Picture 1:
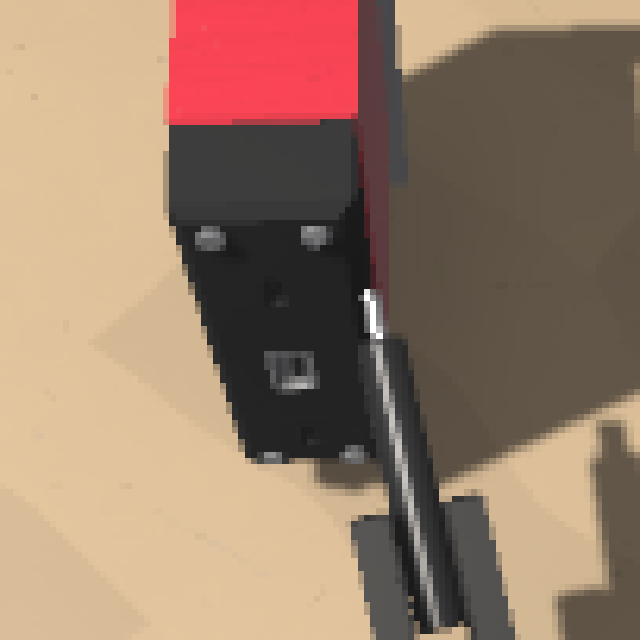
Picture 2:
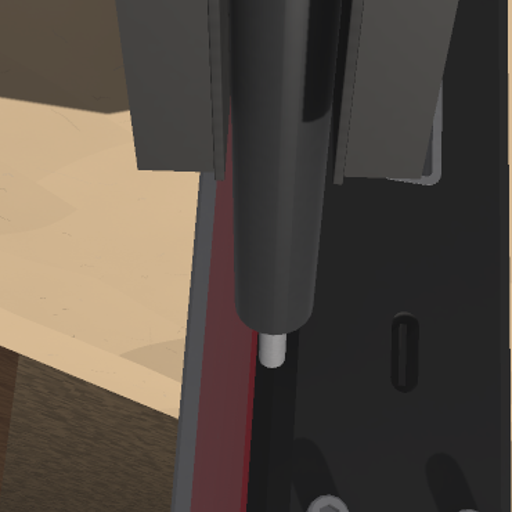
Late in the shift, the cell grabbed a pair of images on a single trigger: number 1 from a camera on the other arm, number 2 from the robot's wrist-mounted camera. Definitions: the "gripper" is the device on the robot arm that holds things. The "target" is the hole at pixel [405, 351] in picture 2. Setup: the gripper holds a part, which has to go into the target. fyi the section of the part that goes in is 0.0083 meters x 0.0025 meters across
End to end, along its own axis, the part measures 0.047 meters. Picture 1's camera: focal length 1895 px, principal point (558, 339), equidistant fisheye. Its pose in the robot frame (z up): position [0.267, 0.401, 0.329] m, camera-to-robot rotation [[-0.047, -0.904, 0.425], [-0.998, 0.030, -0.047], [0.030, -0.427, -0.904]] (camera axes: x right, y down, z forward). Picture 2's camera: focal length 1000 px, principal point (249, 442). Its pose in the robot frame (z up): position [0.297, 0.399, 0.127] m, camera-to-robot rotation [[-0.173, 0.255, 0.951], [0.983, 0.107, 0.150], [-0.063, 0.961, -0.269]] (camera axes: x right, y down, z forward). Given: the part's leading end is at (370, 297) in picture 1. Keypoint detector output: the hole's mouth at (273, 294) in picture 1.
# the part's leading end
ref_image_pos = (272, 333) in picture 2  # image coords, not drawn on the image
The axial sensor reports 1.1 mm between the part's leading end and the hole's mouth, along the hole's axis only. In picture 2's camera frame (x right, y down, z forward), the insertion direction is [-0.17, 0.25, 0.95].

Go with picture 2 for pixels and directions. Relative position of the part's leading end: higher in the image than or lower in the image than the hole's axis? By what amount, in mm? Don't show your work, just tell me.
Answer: 0.6 mm higher

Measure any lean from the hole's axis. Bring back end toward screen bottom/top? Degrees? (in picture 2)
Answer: Toward screen bottom, 14°

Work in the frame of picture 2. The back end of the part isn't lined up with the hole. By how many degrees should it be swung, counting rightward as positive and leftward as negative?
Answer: +10°

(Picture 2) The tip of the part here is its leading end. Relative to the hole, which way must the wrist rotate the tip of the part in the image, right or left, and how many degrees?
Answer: Left, 10 degrees
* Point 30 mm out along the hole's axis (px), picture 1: (270, 493)
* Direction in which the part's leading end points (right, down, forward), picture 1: [-0.22, -0.96, 0.19]
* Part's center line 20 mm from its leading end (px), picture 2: (278, 187)
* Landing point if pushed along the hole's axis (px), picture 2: (270, 337)
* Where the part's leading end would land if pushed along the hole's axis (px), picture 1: (370, 290)

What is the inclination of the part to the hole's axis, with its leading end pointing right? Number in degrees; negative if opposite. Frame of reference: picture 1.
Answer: -12

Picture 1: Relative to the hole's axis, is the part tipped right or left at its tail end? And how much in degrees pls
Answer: 12° right
